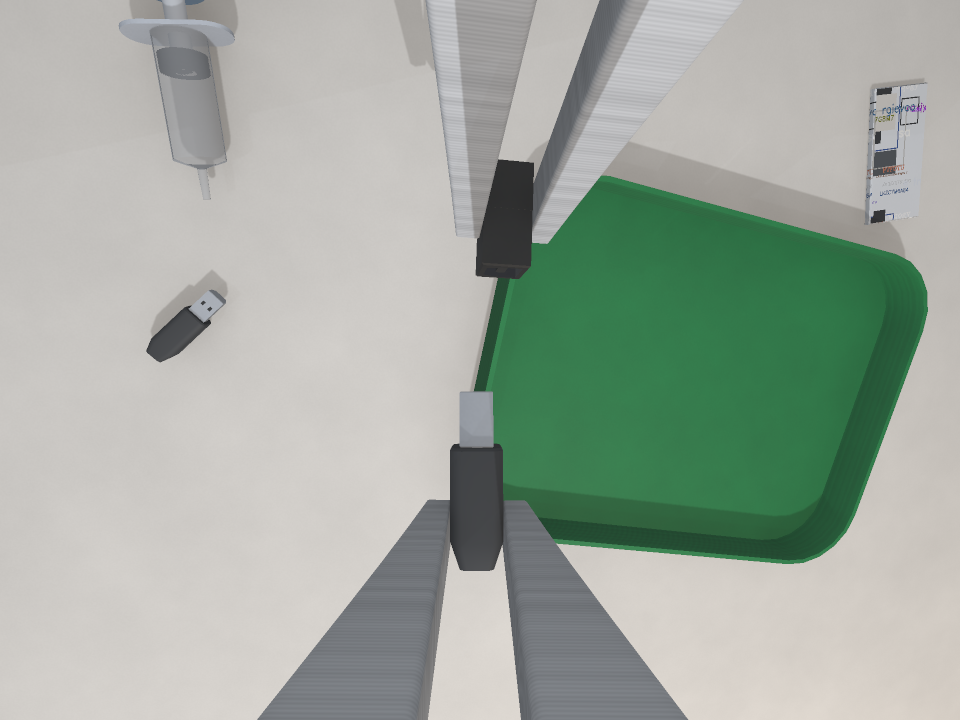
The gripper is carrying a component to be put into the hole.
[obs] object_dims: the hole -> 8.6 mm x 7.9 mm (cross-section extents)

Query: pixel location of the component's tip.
(476, 391)
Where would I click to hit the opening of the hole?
(502, 272)
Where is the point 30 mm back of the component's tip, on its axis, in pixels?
(476, 528)
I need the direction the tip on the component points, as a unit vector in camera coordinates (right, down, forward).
[0.00, -1.00, 0.06]
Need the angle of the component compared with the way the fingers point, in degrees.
82.3°
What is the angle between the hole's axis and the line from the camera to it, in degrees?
76.0°
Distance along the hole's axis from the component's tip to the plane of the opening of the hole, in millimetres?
27.7 mm
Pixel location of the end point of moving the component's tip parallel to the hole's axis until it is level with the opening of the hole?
(480, 268)
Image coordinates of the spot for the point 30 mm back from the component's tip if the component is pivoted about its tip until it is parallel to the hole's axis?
(471, 529)
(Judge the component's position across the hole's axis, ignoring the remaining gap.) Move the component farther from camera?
Yes
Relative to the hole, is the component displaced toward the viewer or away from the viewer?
Toward the viewer
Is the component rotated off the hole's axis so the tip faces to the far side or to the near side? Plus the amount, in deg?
Near side, 0.6°
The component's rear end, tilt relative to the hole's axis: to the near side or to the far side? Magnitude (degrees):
Far side, 0.6°
